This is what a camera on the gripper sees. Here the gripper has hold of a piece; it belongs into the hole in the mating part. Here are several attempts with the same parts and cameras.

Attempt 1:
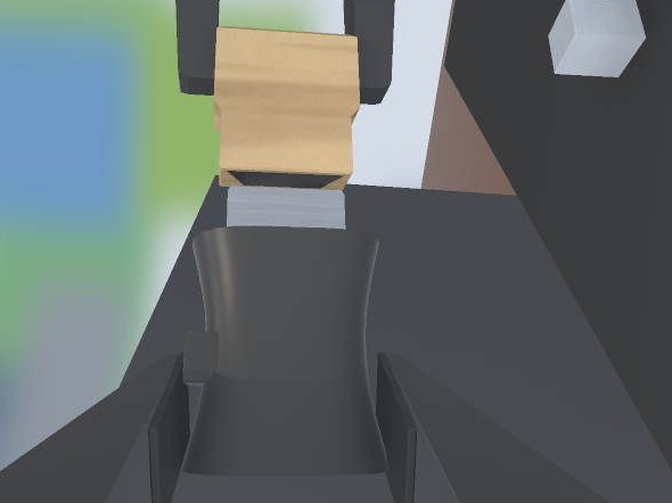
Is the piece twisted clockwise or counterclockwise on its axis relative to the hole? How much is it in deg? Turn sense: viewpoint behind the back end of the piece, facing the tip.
0°

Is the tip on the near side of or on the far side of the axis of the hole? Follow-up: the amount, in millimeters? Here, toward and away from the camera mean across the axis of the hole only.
0.0 mm

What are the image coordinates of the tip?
[284, 194]

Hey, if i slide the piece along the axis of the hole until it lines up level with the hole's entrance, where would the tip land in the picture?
[284, 180]

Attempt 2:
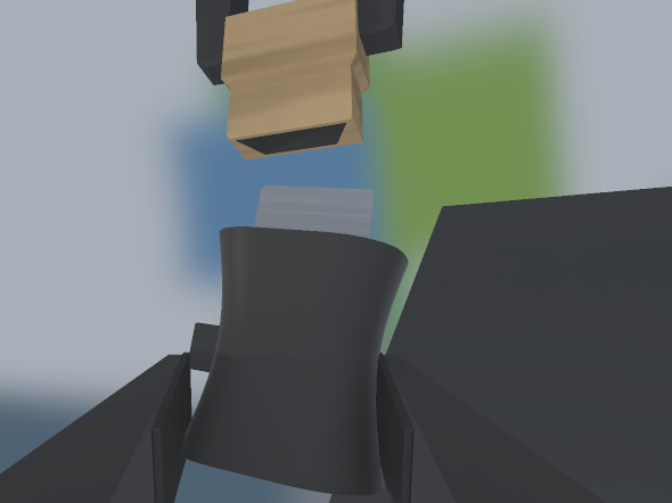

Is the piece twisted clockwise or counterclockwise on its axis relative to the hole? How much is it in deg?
0°

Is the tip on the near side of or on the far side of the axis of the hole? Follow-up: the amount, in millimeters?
near side, 0.7 mm

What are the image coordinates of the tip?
[321, 193]

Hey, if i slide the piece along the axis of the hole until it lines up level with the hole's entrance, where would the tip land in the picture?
[321, 139]

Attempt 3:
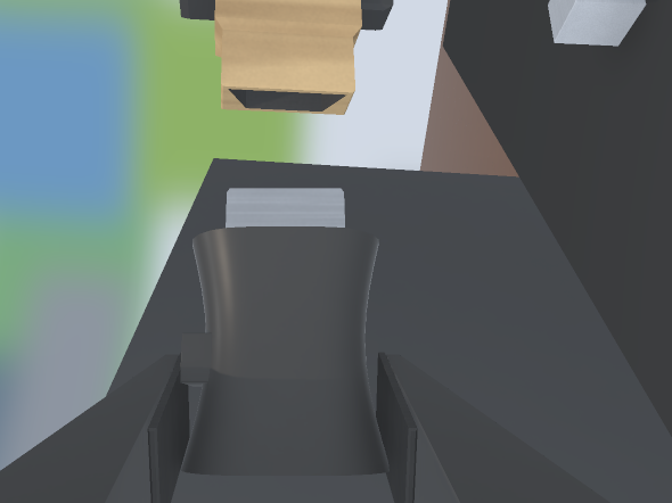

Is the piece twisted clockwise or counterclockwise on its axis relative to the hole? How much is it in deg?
counterclockwise, 6°

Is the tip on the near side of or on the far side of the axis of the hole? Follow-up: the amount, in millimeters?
far side, 4.7 mm

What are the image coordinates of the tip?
[285, 194]

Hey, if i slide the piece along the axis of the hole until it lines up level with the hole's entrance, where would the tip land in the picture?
[284, 112]

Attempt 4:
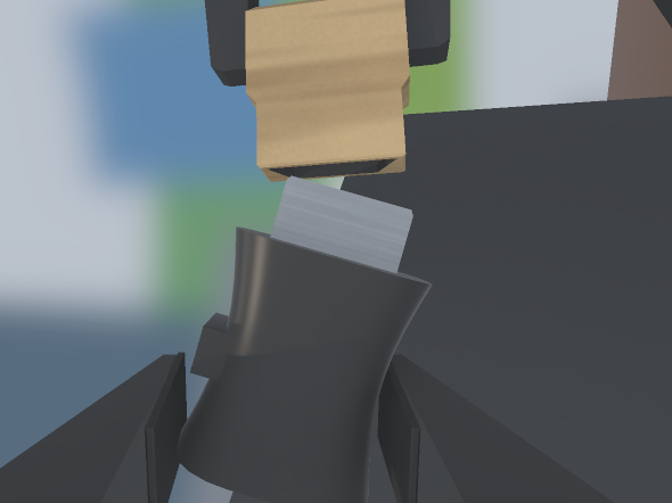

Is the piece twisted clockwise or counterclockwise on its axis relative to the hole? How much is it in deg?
clockwise, 11°

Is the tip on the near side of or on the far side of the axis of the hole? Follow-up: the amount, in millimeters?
near side, 1.1 mm

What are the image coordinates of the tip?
[349, 193]

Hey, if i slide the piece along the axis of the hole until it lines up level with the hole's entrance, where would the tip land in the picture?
[348, 167]

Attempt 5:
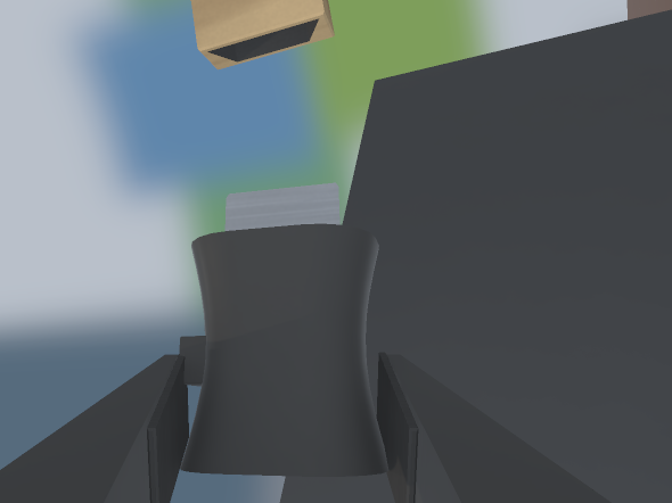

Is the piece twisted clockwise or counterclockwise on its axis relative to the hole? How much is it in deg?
clockwise, 1°

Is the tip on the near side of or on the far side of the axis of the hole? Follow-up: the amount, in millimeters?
far side, 4.8 mm

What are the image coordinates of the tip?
[285, 194]

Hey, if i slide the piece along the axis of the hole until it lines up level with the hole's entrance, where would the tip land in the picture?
[263, 56]

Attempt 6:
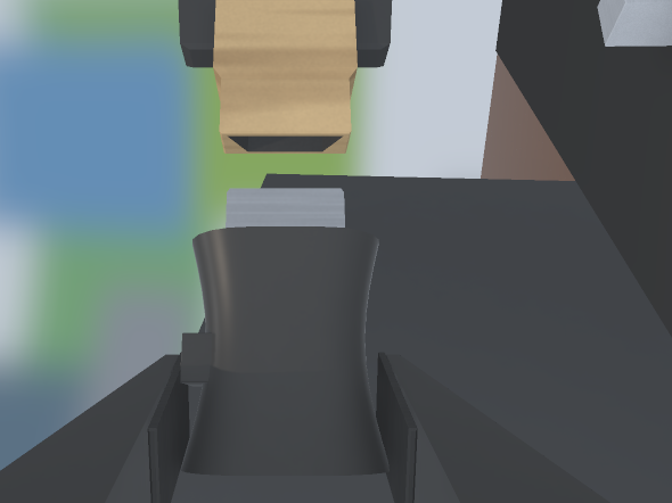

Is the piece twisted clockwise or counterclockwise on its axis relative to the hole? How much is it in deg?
0°

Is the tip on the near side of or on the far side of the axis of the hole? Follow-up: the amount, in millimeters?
0.0 mm

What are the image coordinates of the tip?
[285, 194]

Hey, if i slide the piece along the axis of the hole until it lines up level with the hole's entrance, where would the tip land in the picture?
[285, 144]

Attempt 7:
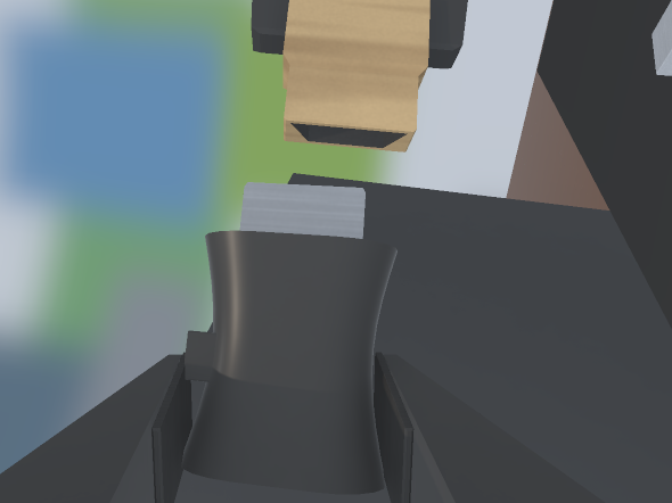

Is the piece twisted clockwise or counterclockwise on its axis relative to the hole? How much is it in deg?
counterclockwise, 7°

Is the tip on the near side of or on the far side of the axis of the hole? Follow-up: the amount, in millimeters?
near side, 3.5 mm

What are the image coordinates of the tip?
[306, 189]

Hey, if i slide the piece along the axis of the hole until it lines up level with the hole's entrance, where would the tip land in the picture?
[312, 125]

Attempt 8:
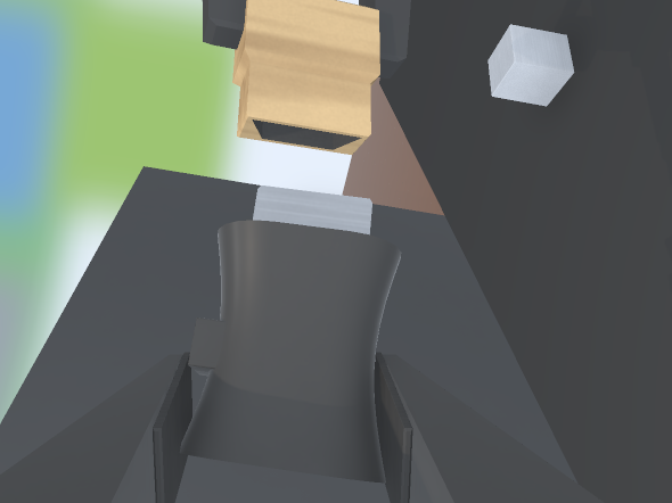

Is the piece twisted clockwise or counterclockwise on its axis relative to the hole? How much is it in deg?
counterclockwise, 15°

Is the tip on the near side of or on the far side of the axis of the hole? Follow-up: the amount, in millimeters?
far side, 1.4 mm

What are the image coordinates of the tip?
[314, 198]

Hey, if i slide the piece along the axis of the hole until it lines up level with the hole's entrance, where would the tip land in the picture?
[315, 140]
